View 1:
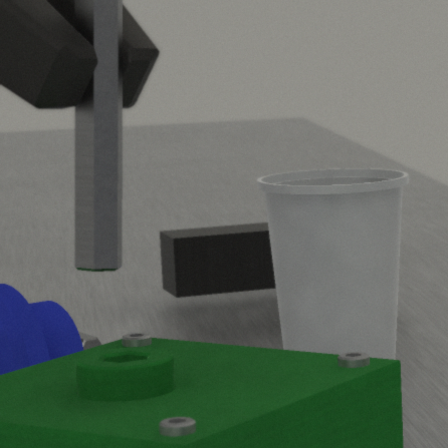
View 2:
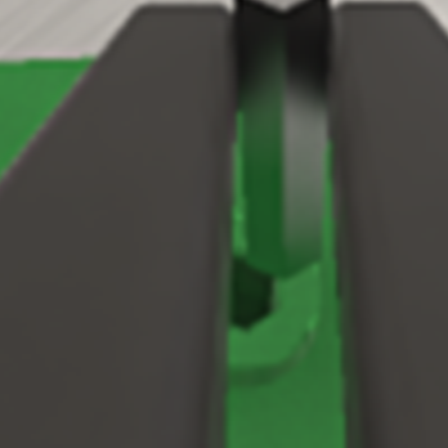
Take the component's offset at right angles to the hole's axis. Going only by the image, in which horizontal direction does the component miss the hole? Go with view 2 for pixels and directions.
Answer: Rightward
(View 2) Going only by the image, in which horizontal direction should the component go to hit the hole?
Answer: Leftward
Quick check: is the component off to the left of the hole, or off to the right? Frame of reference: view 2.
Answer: It's off to the right.
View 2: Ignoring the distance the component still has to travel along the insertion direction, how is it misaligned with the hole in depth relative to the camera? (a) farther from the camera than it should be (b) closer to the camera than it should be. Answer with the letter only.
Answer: b
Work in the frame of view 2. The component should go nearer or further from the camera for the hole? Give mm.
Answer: Further, 1.1 mm.
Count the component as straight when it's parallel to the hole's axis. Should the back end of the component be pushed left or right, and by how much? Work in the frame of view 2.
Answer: Right, 4°
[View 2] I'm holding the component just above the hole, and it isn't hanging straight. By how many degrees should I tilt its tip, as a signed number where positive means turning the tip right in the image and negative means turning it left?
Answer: -4°
